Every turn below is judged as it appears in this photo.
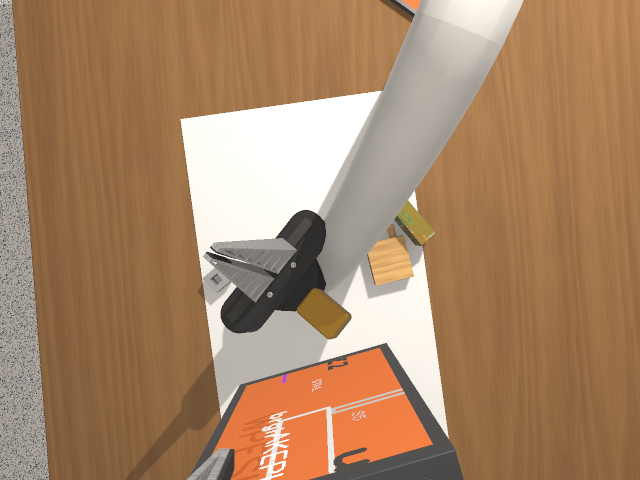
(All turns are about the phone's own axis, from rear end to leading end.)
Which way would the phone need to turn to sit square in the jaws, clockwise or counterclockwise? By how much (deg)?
clockwise, 16 degrees
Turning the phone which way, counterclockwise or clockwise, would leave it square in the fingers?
clockwise
